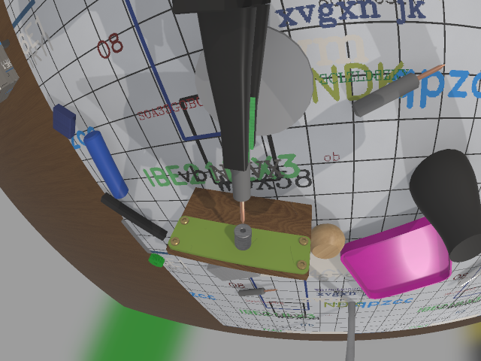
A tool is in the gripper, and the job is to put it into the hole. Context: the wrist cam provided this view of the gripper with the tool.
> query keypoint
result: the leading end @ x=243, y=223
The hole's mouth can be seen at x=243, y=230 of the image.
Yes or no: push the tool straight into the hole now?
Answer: No. Swing the tool's rear end 4° towards the camera, pivoting on its leading end. Shift the tool 1.6 mm away from the camera. Then guide it straight in.

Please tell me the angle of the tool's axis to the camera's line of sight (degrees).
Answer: 42

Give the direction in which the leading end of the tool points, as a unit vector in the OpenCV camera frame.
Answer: [0.04, 0.78, 0.62]

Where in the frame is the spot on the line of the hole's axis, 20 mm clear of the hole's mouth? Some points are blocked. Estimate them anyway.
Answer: x=243, y=211

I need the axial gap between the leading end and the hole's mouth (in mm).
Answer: 9.6

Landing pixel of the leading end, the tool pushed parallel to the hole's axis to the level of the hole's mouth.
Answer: x=243, y=232

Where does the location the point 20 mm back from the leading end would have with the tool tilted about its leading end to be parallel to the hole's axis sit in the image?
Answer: x=243, y=202

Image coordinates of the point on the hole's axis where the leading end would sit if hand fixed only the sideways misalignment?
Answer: x=243, y=221
